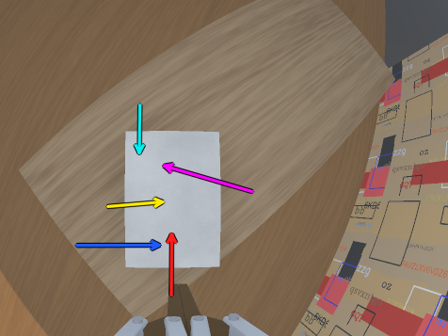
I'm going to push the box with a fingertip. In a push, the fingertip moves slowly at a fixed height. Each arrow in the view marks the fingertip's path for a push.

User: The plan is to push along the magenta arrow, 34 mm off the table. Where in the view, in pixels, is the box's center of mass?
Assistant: (172, 199)

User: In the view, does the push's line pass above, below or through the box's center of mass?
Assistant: Above it

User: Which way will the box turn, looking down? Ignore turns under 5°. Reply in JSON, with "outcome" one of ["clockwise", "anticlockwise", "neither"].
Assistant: {"outcome": "anticlockwise"}
